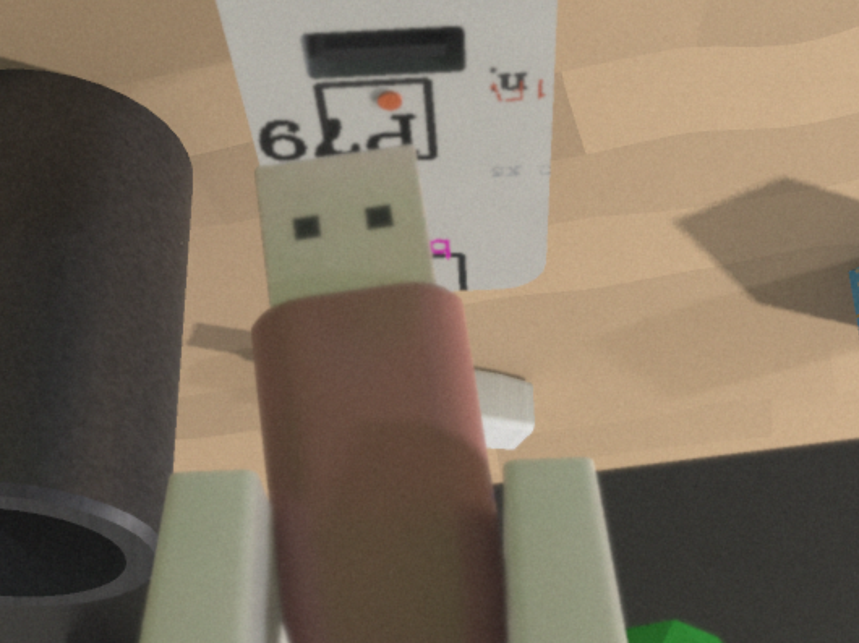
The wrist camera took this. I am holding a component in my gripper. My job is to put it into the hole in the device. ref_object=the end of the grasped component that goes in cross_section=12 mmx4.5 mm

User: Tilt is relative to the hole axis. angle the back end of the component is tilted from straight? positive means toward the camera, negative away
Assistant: -7°
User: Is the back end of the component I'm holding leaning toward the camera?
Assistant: No.
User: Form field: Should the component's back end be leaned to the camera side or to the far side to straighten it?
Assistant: The back end should be leaned 7° to the camera side.
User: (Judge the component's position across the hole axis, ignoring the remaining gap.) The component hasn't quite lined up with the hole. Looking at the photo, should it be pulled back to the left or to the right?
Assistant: It should be pulled back to the right.
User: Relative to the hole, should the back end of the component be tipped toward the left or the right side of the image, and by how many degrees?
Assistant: Toward the left side, 7 degrees
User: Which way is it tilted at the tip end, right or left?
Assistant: left
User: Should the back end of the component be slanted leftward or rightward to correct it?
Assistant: It should be slanted leftward.
